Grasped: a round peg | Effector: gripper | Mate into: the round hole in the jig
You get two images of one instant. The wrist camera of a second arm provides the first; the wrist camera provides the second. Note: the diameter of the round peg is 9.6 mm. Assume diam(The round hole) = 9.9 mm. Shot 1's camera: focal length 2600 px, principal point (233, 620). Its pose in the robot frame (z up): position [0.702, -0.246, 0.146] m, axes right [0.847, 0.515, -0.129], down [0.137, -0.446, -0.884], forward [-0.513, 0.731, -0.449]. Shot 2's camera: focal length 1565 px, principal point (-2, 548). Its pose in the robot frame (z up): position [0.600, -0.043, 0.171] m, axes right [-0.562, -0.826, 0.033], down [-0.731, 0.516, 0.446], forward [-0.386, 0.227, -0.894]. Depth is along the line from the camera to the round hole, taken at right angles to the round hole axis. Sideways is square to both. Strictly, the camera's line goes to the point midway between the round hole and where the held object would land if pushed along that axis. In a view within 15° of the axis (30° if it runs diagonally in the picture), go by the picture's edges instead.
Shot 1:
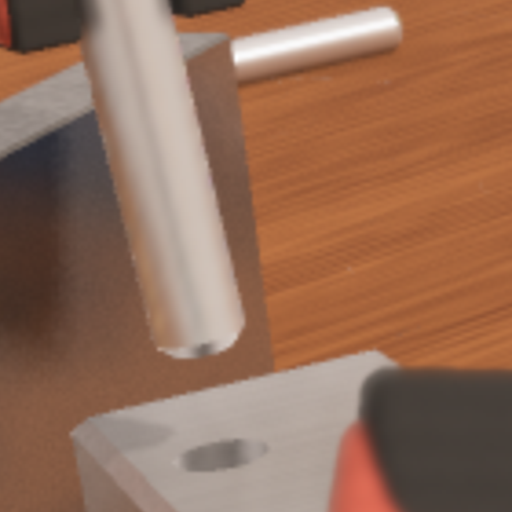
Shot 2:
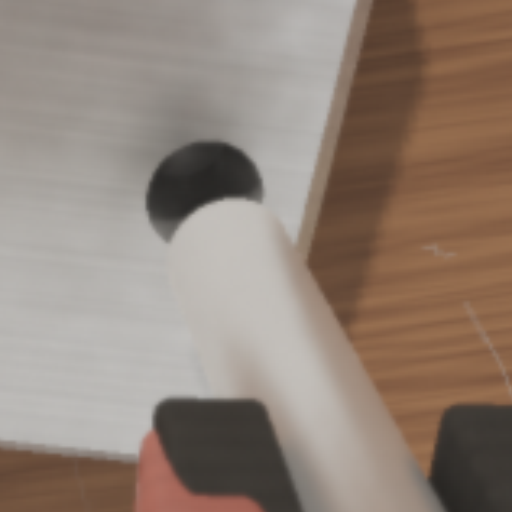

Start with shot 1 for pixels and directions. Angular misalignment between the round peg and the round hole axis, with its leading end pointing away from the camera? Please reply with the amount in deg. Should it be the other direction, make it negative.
-1
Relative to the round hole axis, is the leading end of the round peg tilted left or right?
Right
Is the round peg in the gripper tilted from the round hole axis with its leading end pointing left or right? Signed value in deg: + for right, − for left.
4
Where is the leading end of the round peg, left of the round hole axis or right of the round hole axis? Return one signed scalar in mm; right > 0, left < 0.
0
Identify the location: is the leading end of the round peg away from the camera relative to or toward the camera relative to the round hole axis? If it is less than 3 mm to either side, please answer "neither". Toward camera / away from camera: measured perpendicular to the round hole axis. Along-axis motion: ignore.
neither
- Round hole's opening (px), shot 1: (221, 455)
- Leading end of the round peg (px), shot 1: (203, 349)
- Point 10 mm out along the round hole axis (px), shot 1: (205, 362)
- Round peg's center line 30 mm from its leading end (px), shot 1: (132, 57)
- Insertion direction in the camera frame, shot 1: [0.16, 0.92, 0.36]
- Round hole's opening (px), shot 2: (204, 198)
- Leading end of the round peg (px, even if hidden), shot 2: (224, 248)
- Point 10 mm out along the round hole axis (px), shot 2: (221, 242)
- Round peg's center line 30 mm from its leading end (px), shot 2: (318, 448)
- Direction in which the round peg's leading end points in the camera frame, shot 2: [-0.08, -0.57, 0.82]
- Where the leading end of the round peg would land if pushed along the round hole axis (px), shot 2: (204, 197)
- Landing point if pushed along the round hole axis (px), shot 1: (221, 455)
